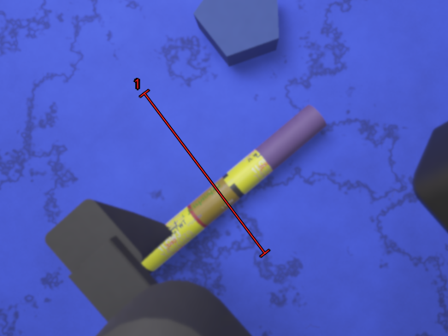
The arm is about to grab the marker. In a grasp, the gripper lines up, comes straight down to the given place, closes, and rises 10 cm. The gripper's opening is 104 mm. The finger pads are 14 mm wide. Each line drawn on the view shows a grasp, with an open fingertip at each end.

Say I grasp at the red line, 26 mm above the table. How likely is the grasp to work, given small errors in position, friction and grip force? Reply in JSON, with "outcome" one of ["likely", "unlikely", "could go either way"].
{"outcome": "unlikely"}
